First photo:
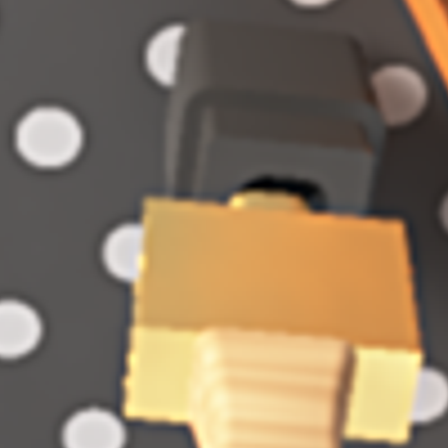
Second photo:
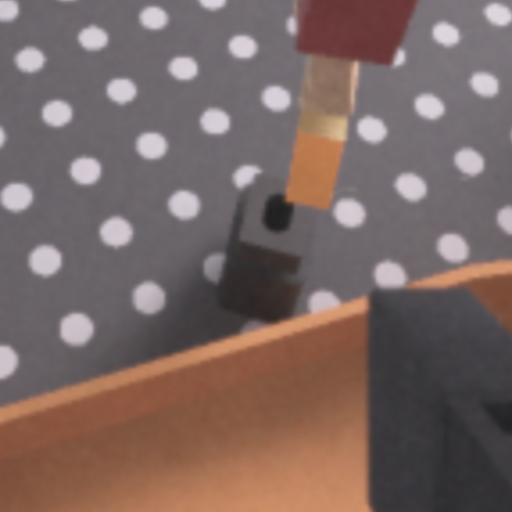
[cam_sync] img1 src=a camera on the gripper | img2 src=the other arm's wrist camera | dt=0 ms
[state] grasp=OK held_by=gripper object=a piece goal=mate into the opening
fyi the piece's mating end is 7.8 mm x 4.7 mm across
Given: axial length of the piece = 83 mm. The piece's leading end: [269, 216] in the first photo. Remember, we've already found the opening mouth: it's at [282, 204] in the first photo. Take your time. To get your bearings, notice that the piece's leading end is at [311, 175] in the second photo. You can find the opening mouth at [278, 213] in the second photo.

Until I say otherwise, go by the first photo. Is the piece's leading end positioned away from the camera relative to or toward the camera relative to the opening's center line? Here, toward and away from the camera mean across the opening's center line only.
Toward
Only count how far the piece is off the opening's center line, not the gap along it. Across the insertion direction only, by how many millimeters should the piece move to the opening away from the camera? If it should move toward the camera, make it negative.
+4.9 mm
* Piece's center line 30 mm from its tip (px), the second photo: [331, 74]
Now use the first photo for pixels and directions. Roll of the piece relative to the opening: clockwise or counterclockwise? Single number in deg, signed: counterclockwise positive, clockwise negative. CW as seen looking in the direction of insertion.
1
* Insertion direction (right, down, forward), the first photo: [-0.07, -0.35, 0.93]
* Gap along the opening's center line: 11.7 mm
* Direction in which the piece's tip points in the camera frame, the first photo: [-0.01, -0.40, 0.92]
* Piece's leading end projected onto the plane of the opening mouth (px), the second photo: [301, 207]
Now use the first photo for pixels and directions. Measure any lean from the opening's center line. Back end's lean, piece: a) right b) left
b
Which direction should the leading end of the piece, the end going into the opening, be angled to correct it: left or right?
left
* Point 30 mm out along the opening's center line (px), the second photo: [302, 128]
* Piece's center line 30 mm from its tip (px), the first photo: [272, 407]
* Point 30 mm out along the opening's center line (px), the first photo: [310, 364]
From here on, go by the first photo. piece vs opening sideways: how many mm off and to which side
1.4 mm, left
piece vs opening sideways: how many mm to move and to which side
1.4 mm, right
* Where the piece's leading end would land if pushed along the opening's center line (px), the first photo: [260, 161]
